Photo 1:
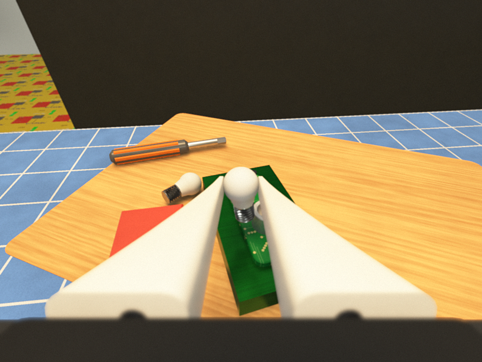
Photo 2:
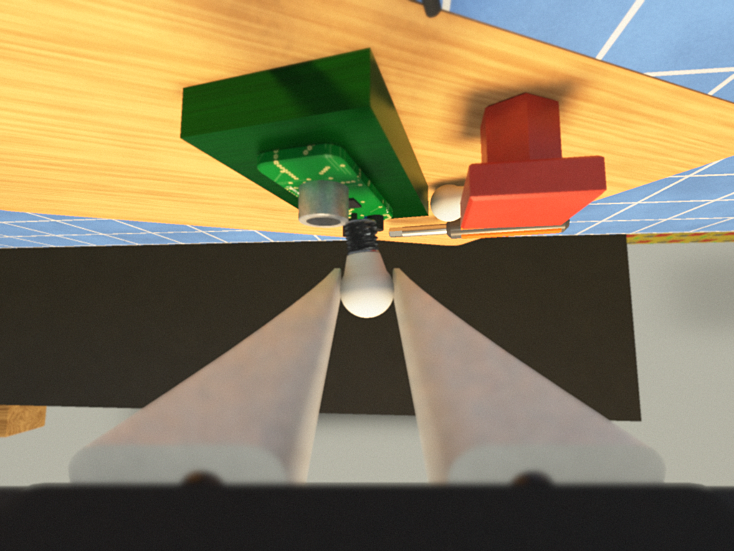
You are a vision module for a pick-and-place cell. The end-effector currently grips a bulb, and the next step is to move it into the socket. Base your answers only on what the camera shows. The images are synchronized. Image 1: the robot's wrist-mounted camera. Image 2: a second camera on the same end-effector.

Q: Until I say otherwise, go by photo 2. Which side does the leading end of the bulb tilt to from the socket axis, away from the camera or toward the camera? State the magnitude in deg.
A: 0°
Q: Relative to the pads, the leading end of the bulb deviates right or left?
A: left
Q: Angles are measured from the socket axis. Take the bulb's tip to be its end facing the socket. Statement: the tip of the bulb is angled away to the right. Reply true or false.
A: false
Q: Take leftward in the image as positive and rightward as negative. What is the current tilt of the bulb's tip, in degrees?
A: 6°
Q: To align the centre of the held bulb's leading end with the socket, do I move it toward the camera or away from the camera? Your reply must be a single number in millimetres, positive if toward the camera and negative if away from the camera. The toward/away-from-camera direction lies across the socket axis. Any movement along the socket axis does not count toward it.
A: -8.7
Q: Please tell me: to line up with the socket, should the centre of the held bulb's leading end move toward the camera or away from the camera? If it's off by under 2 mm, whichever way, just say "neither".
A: away
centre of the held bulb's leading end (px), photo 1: (245, 215)
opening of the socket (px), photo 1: (267, 209)
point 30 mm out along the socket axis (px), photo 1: (271, 171)
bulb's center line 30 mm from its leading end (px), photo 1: (239, 177)
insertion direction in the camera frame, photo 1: [0.00, 0.77, 0.63]
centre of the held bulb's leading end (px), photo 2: (360, 222)
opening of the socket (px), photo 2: (323, 221)
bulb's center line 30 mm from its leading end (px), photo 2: (368, 305)
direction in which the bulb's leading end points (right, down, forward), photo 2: [-0.10, -0.99, 0.12]
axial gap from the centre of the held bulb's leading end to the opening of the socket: 2.4 mm
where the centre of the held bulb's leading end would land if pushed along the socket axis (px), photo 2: (360, 216)
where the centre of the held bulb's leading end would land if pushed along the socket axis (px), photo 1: (245, 218)
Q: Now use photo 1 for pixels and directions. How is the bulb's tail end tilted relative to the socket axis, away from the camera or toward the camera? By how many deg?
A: toward, 1°
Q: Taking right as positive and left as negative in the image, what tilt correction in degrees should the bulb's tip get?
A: -6°
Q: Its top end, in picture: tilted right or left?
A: left
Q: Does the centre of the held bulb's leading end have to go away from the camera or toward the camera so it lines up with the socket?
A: away
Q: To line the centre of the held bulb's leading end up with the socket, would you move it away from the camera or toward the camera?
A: away
